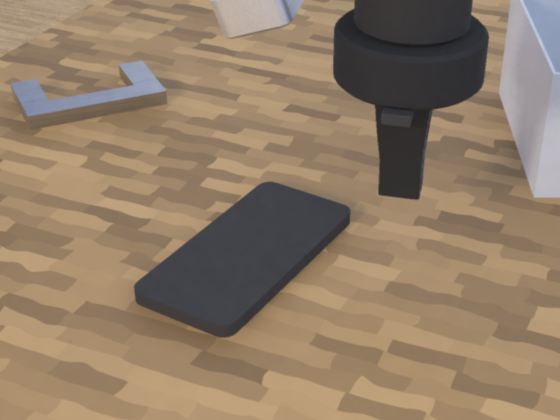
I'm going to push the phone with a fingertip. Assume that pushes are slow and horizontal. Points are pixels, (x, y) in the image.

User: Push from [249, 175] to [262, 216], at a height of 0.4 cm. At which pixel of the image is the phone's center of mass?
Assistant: [248, 251]

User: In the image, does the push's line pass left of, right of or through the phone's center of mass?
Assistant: Right of it

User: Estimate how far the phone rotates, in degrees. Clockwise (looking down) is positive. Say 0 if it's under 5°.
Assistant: 19
